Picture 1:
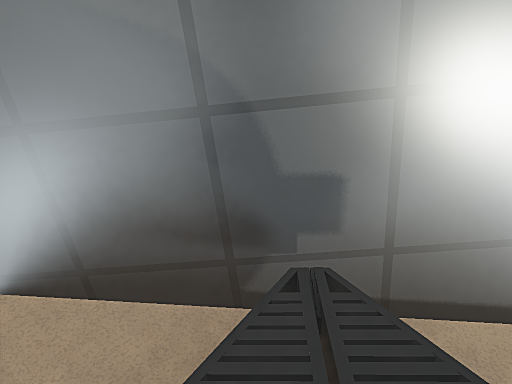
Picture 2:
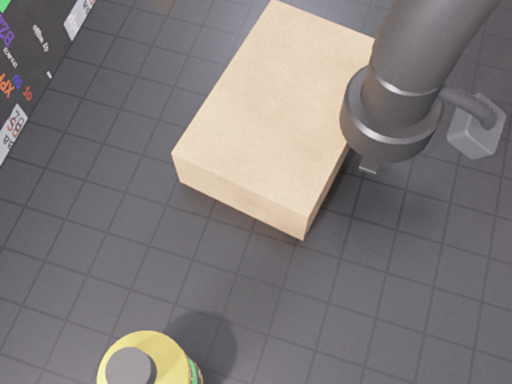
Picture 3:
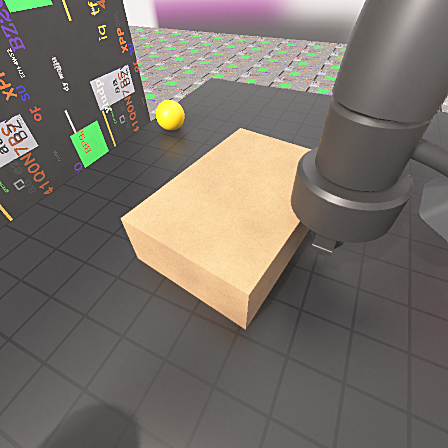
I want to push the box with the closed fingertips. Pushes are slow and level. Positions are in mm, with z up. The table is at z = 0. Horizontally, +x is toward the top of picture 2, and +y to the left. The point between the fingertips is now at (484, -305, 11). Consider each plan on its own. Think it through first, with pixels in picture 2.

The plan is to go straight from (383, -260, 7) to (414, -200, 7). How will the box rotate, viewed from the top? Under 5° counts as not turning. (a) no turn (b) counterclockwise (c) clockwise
Center of mass: (286, 114)
Path: (333, 250) to (270, 220)
Looking along the push, its line passes 101 mm left of the center of mass.
Pushing on the left turns it clockwise.
Answer: c

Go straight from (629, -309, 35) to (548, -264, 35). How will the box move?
Center of mass: (286, 114)
Path: (368, 26) to (331, 88)
Looking along the push, its line passes 26 mm left of the center of mass.
Pushing on the left turns it clockwise.
Answer: It slides, and turns clockwise by about 10° (seen from above).

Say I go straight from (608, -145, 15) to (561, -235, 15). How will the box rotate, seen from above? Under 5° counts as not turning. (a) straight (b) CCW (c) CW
Center of mass: (286, 114)
Path: (218, 53) to (301, 88)
Looking along the push, its line passes 45 mm left of the center of mass.
Pushing on the left turns it clockwise.
Answer: c

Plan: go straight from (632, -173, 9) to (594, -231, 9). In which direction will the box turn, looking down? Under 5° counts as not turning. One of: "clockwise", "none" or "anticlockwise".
Center of mass: (286, 114)
Path: (244, 39) to (296, 66)
Looking along the push, its line passes 71 mm left of the center of mass.
Pushing on the left turns it clockwise.
Answer: clockwise
